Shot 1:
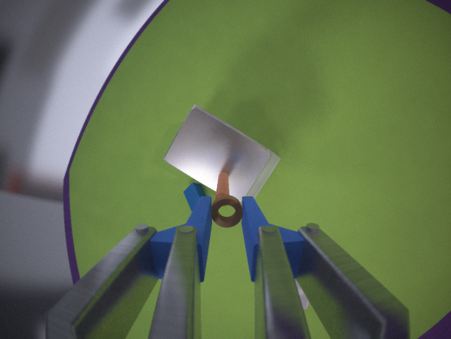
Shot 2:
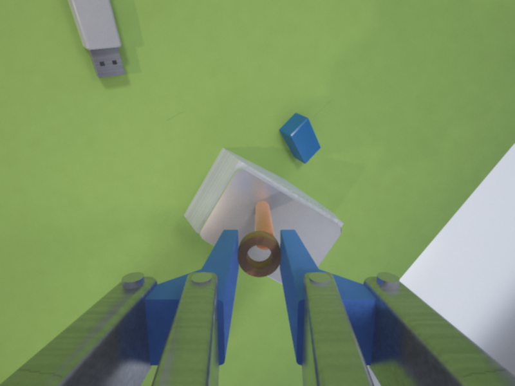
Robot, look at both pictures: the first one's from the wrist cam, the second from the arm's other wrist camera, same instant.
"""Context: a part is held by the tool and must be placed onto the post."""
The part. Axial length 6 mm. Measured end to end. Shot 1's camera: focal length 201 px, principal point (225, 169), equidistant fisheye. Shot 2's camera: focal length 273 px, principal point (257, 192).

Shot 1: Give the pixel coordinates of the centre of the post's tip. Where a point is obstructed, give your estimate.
(222, 200)
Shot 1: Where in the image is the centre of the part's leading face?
(226, 208)
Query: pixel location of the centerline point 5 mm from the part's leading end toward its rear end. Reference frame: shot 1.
(226, 212)
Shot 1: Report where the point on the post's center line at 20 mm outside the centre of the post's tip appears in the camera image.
(221, 215)
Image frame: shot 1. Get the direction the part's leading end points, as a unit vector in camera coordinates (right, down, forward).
[0.00, -0.19, 0.98]
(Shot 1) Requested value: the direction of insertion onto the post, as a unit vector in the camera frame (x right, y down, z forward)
[0.00, -0.19, 0.98]
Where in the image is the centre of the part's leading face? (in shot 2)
(259, 250)
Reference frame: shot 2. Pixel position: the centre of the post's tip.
(265, 242)
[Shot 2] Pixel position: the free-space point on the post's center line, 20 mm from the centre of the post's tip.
(266, 263)
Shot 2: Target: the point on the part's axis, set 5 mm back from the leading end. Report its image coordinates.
(259, 255)
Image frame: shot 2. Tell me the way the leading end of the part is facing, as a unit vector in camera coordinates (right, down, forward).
[0.00, -0.19, 0.98]
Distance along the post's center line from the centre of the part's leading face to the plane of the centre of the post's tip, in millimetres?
10.4 mm
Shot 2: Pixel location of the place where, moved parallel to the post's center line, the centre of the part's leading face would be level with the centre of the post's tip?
(259, 240)
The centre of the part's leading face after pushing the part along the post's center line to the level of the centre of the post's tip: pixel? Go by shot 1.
(226, 202)
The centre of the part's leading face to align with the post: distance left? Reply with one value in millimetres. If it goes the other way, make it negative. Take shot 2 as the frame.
-2.5
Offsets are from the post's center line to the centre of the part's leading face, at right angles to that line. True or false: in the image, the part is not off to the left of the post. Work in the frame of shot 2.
False
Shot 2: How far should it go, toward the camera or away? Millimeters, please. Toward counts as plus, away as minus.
-0.9 mm
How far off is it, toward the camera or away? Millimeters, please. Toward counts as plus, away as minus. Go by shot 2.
+0.9 mm
